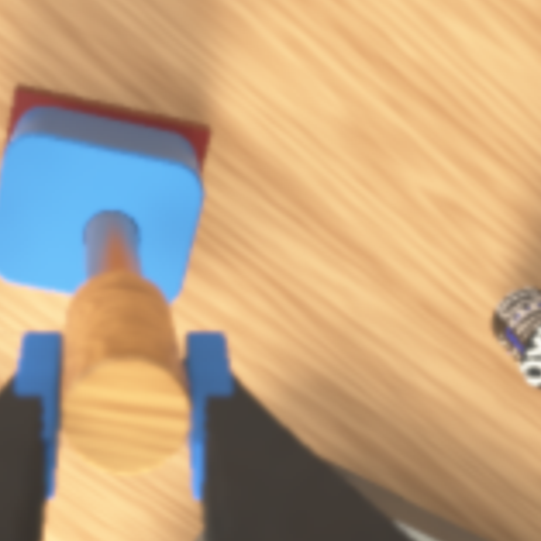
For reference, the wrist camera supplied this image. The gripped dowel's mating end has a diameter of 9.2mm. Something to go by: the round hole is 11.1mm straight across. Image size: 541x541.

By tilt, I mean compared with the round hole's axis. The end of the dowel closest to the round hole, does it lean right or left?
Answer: It leans left.
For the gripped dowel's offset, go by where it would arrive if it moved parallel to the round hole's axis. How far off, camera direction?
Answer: 5 mm too close to the camera.
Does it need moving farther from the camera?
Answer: Yes.
